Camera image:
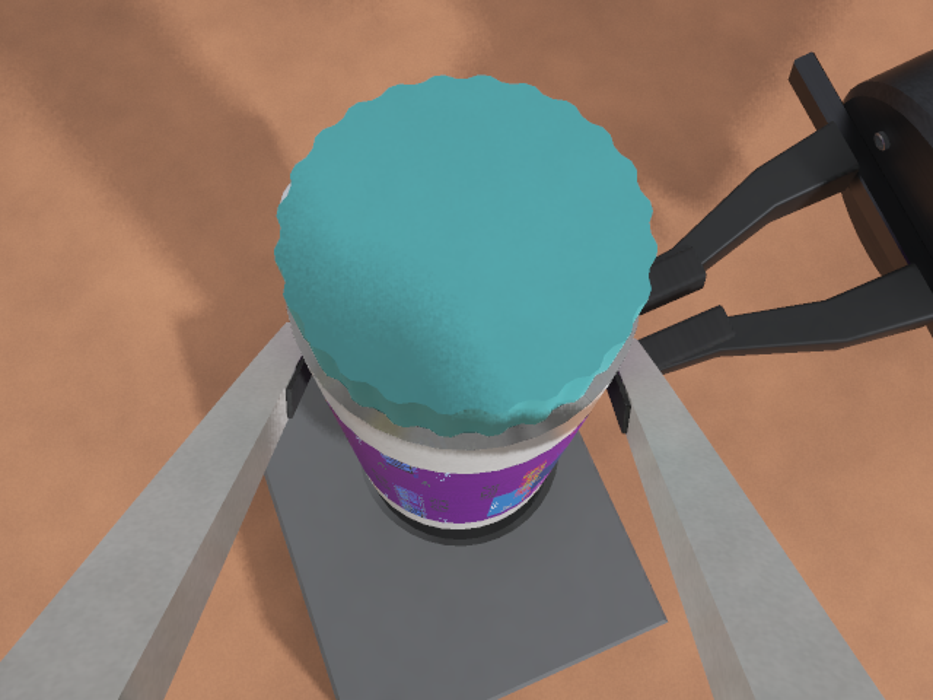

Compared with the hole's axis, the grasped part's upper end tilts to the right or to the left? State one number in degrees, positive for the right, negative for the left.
0
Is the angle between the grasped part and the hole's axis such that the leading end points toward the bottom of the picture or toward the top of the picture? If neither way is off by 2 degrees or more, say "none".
none
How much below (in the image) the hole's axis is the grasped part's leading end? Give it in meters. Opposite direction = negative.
0.001
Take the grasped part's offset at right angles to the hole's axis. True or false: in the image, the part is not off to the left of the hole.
False
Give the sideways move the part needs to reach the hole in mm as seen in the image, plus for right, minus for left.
+1 mm
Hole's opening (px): (459, 443)
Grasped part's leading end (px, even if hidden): (457, 429)
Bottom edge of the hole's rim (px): (459, 538)
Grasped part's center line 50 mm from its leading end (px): (459, 372)
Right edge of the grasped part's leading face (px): (548, 429)
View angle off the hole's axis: 13 degrees
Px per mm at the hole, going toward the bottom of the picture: 3.3
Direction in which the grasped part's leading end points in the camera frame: [-0.02, 0.34, 0.94]
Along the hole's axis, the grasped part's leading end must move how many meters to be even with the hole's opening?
Can't tell exactly when looking along the axis: roughly 0.013 to 0.036 m. A side view would settle it.
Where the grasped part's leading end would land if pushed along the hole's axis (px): (456, 444)
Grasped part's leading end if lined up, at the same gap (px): (460, 427)
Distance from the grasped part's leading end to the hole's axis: 0.001 m
